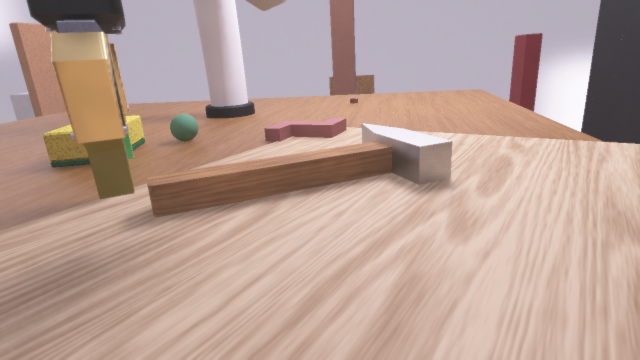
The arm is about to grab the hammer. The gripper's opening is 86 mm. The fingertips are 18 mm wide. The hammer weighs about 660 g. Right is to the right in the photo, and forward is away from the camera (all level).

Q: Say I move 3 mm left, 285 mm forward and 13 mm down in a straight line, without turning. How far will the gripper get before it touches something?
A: About 185 mm
